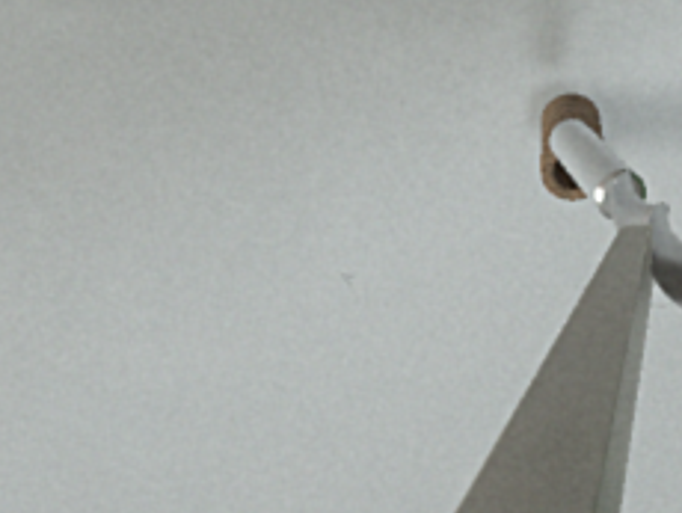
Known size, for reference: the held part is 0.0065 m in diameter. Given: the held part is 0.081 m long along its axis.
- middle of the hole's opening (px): (573, 171)
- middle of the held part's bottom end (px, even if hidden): (570, 139)
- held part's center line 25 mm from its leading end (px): (603, 175)
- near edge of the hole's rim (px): (572, 153)
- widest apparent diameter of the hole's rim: 41 px
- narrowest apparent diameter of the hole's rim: 37 px
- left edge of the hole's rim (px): (553, 174)
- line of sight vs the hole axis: 25 degrees
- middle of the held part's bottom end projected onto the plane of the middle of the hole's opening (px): (568, 118)

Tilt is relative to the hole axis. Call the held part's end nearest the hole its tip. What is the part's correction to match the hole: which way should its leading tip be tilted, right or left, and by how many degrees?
Right, 9 degrees

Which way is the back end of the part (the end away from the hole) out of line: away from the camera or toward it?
Toward it

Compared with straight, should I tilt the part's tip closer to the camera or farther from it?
Closer to the camera.

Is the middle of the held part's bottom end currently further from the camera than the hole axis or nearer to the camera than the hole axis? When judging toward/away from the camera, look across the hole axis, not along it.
nearer

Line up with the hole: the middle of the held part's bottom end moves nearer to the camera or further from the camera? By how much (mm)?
9.7 mm further
